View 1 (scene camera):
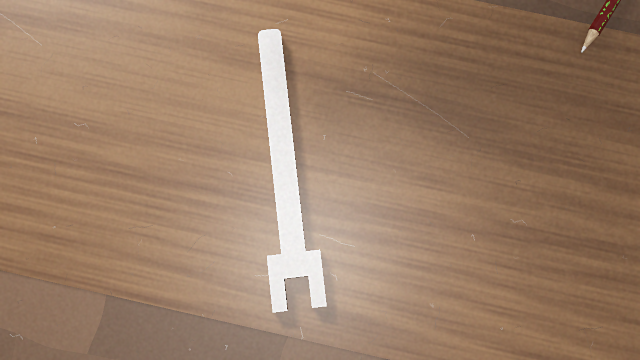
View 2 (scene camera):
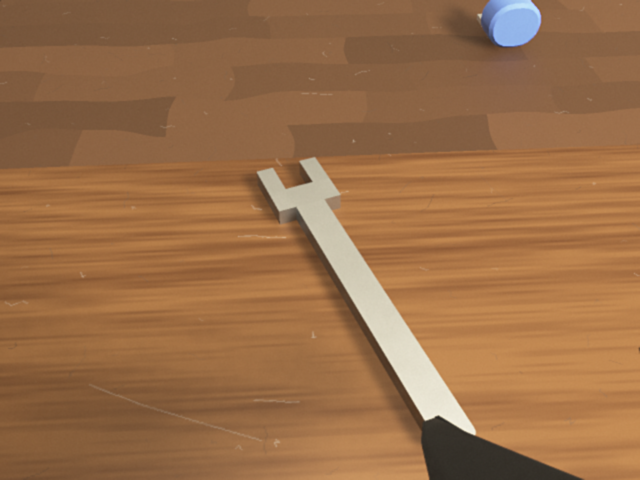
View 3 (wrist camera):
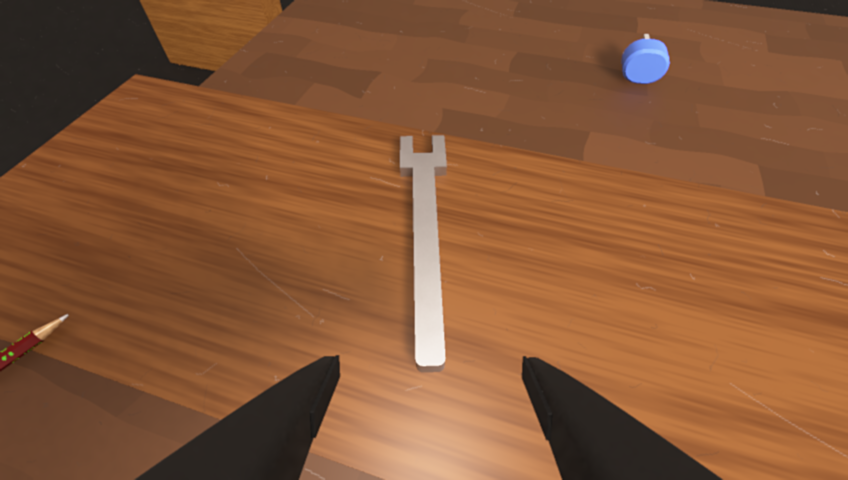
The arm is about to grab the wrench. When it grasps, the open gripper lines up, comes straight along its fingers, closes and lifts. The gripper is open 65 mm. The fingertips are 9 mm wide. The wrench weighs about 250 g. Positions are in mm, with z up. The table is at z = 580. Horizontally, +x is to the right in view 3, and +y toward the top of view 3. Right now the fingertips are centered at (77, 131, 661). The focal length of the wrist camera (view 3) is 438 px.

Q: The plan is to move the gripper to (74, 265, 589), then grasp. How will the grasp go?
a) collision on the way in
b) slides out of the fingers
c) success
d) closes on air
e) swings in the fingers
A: c

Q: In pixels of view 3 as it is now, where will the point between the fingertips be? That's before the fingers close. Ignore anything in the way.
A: (424, 217)

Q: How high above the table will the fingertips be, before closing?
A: 9 mm

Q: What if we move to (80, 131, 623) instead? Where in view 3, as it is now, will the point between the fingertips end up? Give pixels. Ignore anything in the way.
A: (435, 401)

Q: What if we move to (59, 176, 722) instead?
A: (370, 151)
